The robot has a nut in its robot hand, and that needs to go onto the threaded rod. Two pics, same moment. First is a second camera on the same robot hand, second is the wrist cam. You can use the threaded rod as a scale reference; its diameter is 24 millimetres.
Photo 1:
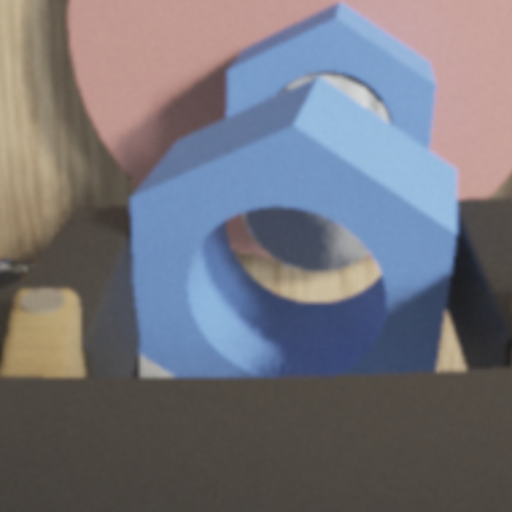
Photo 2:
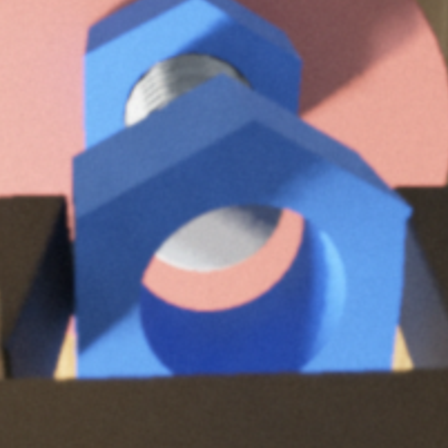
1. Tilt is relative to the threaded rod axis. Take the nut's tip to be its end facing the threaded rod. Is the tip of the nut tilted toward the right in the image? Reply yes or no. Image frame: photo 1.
yes

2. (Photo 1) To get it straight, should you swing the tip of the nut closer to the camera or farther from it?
farther

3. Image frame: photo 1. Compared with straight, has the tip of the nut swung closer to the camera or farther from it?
closer
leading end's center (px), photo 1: (310, 227)
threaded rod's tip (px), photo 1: (316, 204)
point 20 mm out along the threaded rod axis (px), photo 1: (306, 261)
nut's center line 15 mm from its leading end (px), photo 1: (293, 277)
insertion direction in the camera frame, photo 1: [0.07, -0.32, 0.94]
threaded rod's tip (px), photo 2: (208, 203)
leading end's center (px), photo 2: (215, 229)
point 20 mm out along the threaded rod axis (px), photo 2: (221, 271)
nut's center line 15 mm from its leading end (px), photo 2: (235, 280)
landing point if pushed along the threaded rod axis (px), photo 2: (210, 203)
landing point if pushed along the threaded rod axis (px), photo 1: (314, 204)
